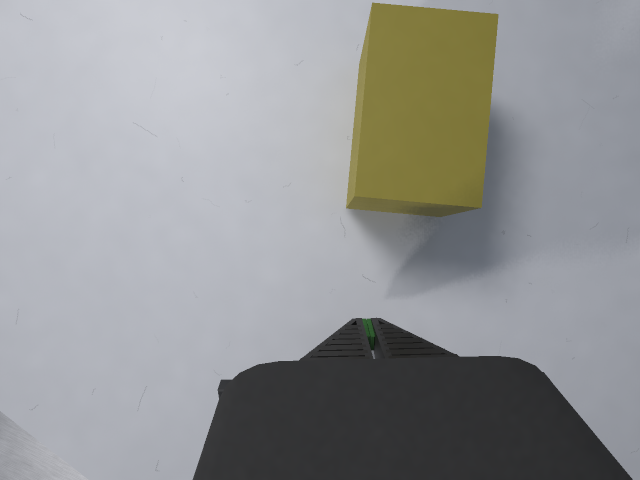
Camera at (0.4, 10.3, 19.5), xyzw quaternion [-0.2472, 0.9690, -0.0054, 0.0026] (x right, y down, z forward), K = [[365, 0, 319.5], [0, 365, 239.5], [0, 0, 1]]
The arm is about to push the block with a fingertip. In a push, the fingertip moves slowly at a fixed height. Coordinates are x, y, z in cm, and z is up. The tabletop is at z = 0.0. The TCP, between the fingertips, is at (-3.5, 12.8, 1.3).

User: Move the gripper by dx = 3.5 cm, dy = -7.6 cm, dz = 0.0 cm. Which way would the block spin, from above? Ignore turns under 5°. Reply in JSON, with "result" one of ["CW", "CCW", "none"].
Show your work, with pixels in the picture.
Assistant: The push goes from (366, 325) to (377, 157).
In the picture, it goes mostly up.
The center of mass is at (411, 125). Projected to the push's height, it's at (405, 133).
The push's line passes left of the center of mass.
Pushing up, left of the center of mass, turns it clockwise.
Answer: {"result": "CW"}
